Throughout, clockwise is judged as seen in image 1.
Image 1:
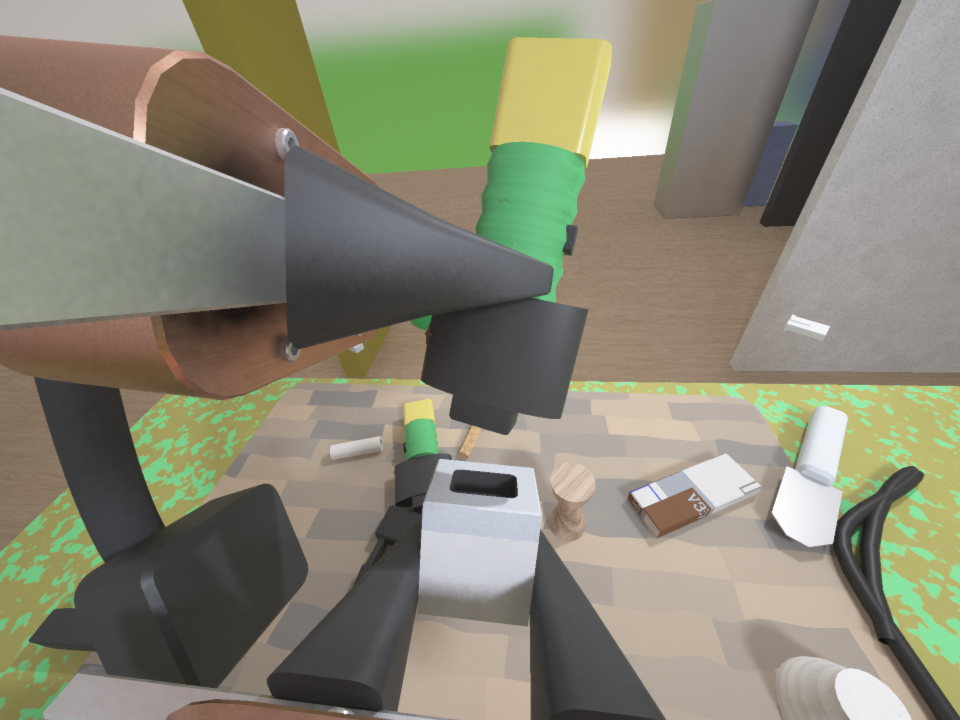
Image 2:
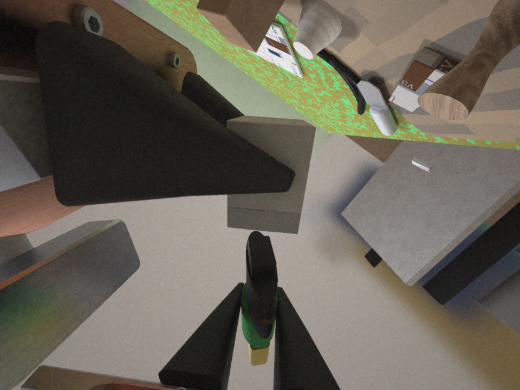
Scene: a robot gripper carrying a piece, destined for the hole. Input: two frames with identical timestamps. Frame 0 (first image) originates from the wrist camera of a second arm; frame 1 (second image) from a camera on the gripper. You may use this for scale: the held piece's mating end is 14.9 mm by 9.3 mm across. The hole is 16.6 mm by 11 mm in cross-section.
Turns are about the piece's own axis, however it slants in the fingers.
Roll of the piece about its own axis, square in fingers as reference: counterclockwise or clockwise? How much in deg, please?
Clockwise, 14°
